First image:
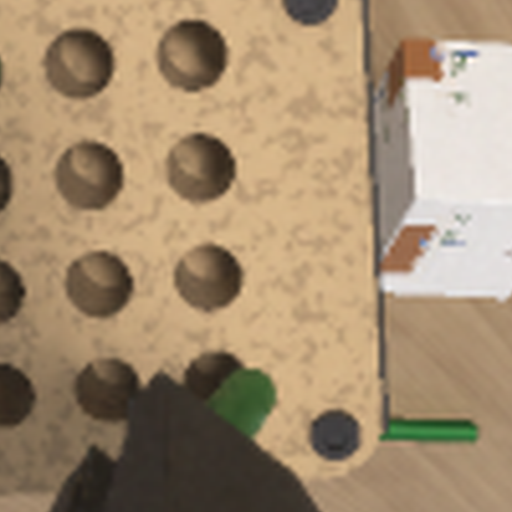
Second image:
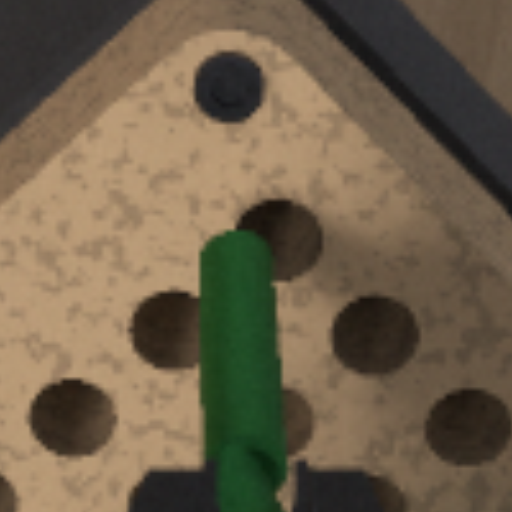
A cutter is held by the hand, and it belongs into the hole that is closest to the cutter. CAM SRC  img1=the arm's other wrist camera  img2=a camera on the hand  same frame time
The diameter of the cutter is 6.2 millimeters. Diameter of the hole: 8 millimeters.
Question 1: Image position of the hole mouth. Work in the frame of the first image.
[216, 383]
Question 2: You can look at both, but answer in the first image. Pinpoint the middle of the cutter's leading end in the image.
[250, 393]
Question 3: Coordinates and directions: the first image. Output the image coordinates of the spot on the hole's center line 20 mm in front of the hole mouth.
[209, 434]
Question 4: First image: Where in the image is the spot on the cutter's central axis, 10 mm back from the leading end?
[236, 412]
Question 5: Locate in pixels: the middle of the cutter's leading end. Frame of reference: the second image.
[235, 258]
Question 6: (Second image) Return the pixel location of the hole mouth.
[278, 240]
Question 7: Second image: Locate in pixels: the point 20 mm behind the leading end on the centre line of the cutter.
[241, 397]
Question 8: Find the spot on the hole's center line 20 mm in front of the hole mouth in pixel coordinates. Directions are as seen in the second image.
[282, 339]
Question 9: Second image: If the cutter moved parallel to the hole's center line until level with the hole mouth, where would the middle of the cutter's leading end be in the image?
[235, 217]
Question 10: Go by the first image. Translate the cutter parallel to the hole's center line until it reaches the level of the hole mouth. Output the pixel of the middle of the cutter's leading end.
[251, 372]
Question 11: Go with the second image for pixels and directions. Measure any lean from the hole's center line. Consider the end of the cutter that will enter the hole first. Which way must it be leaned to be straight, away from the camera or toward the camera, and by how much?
Away from the camera, 8.4°
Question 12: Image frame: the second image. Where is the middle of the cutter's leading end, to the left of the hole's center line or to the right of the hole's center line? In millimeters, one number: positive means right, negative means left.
-4
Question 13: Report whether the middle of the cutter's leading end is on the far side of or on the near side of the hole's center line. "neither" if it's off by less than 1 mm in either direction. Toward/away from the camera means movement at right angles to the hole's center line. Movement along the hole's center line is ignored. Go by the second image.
Near side
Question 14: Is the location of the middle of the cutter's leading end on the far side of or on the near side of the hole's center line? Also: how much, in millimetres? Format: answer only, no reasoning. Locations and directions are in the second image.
2 mm to the near side
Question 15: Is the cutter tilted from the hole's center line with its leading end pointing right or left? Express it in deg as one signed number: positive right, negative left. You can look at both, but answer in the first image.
7.6
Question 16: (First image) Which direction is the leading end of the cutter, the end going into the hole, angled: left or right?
right
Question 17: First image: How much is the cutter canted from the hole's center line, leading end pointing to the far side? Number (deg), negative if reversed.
3.7
